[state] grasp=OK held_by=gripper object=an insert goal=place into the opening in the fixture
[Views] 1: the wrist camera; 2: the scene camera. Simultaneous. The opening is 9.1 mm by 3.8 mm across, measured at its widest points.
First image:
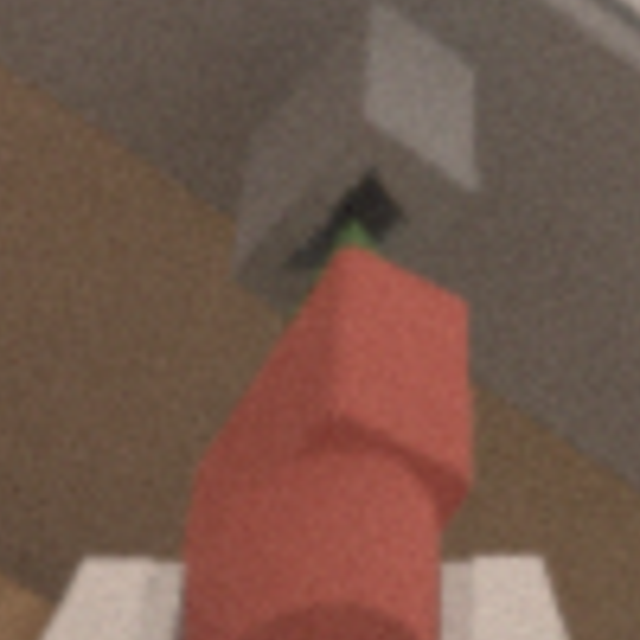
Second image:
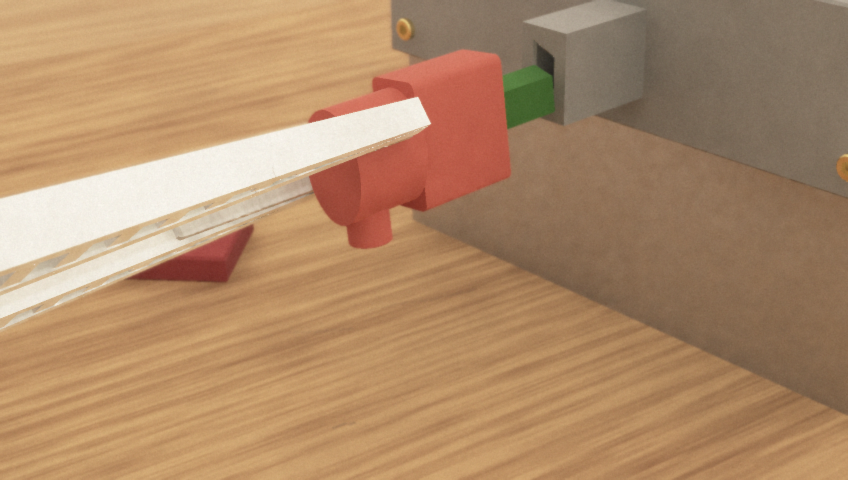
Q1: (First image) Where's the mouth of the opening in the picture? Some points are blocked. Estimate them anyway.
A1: [351, 236]
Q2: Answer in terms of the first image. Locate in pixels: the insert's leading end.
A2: [342, 277]
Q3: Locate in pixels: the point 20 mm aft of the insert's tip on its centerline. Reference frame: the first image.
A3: [325, 456]
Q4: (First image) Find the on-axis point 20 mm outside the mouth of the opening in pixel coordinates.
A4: [340, 406]
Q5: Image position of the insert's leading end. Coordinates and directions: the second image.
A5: [545, 92]
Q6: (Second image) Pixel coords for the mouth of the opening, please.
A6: [543, 73]
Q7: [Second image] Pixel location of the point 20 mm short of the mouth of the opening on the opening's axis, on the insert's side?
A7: [451, 103]
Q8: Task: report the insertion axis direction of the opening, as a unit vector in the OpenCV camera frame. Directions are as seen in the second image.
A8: [0.74, -0.30, 0.60]
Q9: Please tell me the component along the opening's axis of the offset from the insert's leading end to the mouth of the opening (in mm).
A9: 1
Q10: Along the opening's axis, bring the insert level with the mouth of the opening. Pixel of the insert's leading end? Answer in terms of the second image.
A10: [548, 91]
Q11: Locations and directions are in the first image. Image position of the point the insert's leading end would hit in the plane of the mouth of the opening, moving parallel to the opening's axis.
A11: [342, 273]
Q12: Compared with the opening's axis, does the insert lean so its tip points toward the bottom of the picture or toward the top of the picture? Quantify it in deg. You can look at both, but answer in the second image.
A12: 1° up
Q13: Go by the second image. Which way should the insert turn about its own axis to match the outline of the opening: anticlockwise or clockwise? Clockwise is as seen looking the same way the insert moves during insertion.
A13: Clockwise
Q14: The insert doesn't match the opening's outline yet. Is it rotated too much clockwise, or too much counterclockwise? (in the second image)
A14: It's rotated too much counterclockwise.
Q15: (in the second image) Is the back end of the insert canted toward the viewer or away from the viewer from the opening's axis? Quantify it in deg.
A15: 0°
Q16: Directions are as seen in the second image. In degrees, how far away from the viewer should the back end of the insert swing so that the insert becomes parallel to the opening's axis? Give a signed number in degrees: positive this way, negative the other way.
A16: 0
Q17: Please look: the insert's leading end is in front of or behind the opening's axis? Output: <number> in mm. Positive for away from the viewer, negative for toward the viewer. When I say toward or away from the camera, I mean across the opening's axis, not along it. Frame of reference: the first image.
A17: 3
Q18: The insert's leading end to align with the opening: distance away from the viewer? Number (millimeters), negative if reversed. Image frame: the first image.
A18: -3
